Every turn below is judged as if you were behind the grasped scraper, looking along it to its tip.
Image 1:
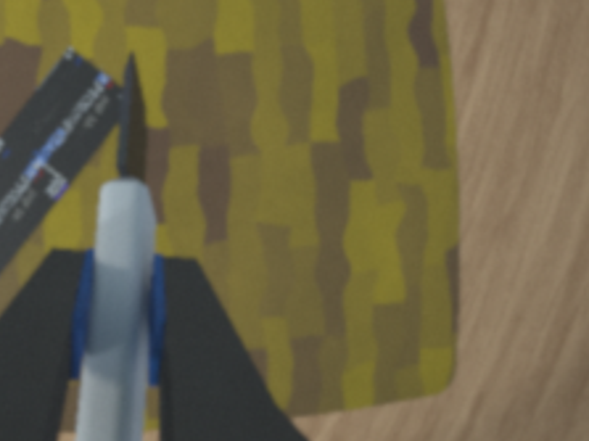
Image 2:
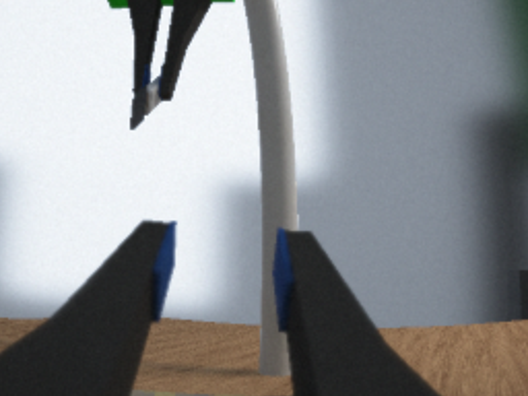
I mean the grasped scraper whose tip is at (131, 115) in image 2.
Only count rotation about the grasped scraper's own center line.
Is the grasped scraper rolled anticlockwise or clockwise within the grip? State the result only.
Anticlockwise

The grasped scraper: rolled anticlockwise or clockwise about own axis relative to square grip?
Anticlockwise
